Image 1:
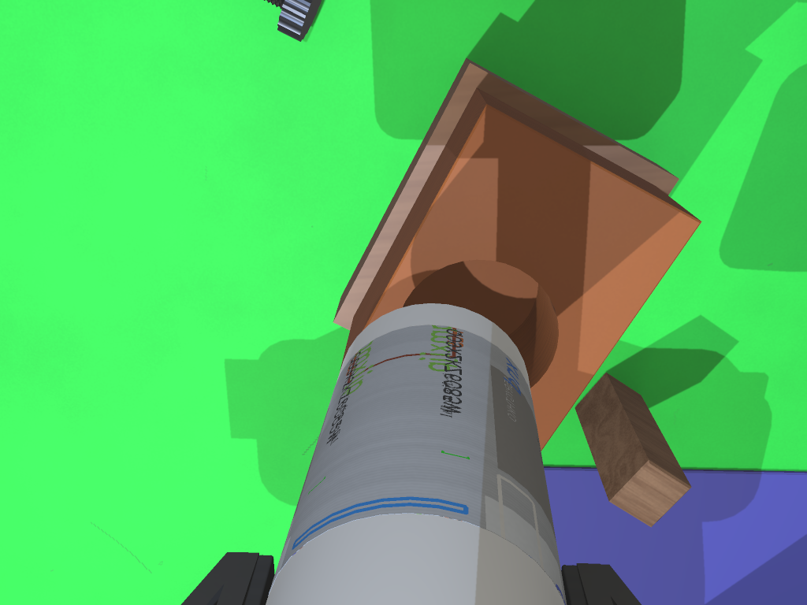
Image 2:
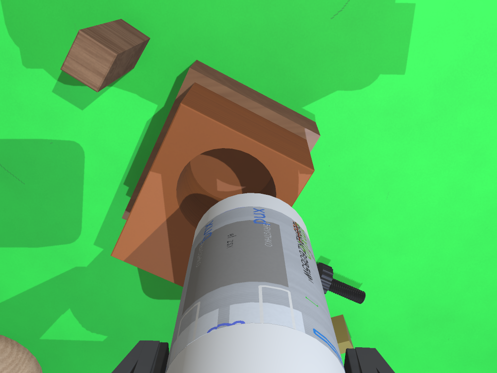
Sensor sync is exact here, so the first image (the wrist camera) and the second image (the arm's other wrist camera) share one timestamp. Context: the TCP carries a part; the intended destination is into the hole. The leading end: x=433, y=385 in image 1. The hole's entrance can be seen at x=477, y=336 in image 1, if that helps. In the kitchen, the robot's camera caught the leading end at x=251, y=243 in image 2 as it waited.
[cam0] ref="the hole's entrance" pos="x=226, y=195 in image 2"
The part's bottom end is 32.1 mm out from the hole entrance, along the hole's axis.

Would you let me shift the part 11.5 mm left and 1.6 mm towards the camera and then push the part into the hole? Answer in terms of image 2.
No. Swing the part's rear end 2 degrees left, pivoting on its leading end. Then make that move, and guide it straight in.
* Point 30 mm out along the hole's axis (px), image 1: x=485, y=393
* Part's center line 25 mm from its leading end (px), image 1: x=428, y=453
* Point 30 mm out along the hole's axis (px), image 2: x=219, y=232
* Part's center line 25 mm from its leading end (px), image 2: x=252, y=285
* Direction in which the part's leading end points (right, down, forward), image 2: [-0.01, -0.39, 0.92]
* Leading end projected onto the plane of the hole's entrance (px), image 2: x=253, y=202
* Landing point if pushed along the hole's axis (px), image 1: x=433, y=325

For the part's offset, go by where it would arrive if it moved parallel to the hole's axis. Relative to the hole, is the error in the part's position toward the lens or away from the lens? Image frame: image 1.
Toward the lens

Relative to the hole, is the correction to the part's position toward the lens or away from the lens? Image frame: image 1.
Away from the lens
